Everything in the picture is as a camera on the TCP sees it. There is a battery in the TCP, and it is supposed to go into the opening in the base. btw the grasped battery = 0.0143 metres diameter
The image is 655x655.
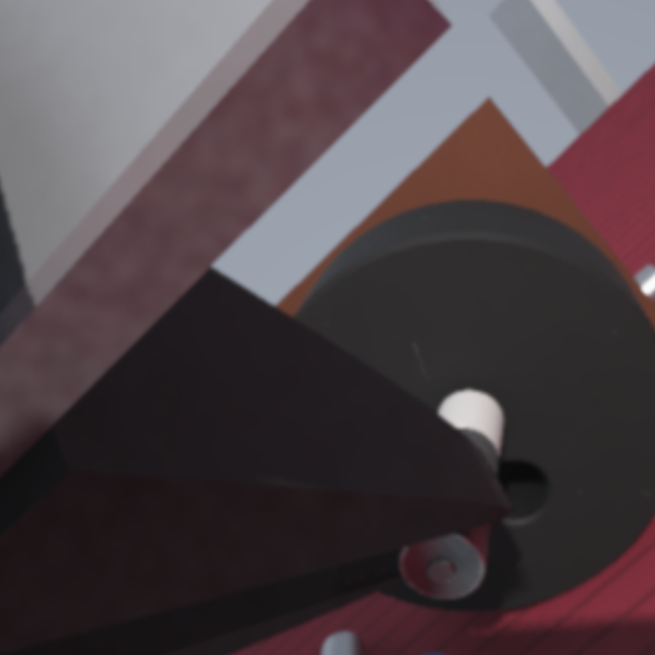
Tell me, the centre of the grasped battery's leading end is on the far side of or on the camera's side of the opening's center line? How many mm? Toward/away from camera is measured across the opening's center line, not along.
Camera's side, 20 mm
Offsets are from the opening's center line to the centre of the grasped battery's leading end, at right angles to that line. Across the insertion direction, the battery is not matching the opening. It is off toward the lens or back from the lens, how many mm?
Toward the lens, 20 mm.
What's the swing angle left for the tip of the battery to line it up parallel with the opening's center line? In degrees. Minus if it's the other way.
5
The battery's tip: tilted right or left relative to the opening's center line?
Right
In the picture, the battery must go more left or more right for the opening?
More right
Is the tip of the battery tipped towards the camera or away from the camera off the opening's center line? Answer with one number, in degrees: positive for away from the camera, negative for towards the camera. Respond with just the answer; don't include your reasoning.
-4
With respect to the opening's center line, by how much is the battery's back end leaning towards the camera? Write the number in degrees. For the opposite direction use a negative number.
-4
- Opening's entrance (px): (514, 492)
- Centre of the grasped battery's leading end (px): (470, 419)
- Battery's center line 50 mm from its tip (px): (441, 567)
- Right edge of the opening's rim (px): (548, 492)
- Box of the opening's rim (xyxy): [480, 462, 548, 521]
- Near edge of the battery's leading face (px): (469, 390)
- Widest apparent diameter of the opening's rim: 69 px
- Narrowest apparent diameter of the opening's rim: 59 px
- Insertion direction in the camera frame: [0.02, -0.49, 0.87]
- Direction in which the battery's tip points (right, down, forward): [0.11, -0.54, 0.83]
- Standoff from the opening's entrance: 3 mm
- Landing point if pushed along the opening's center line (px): (470, 414)
